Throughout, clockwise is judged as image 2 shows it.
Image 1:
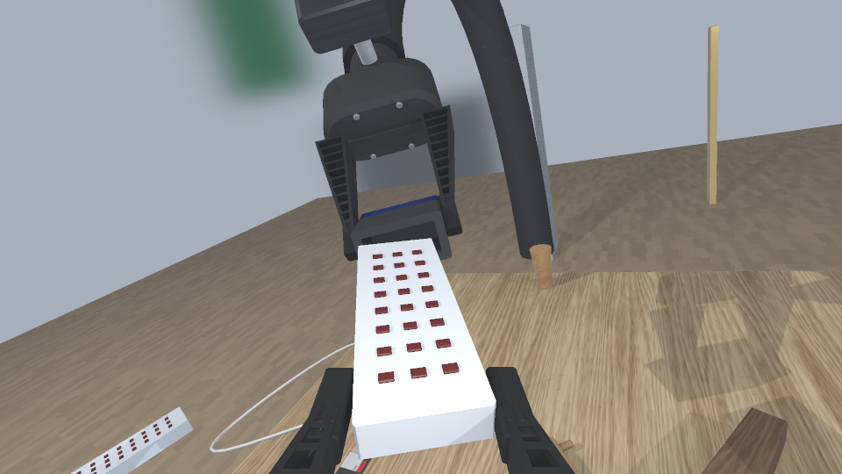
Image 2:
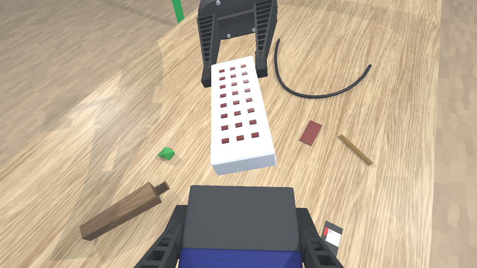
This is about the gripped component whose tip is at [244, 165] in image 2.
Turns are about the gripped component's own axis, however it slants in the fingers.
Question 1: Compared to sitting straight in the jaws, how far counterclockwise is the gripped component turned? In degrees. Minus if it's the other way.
-3

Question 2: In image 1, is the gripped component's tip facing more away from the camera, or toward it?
Away

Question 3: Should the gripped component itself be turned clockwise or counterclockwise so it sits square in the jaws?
Counterclockwise
